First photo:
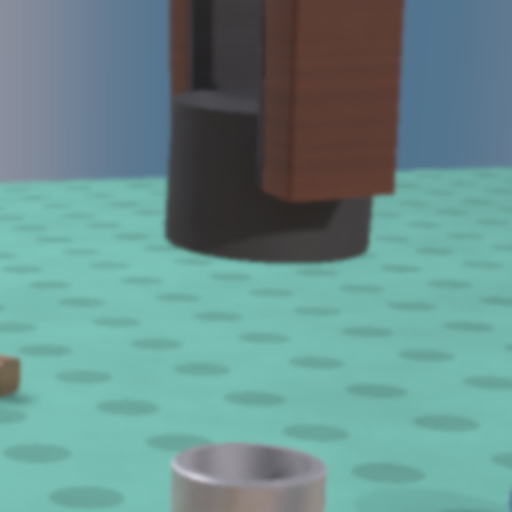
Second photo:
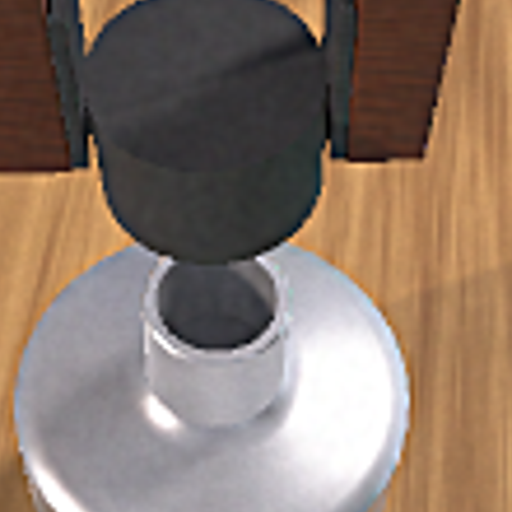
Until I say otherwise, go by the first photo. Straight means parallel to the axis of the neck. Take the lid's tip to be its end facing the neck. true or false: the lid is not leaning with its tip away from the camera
false
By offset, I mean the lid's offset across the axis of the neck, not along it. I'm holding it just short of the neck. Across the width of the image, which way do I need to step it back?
To the left.
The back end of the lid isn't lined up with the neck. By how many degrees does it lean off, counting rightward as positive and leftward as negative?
+1.9°
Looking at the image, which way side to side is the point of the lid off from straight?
Left
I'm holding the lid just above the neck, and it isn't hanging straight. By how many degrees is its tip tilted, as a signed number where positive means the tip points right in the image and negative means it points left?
-1.9°
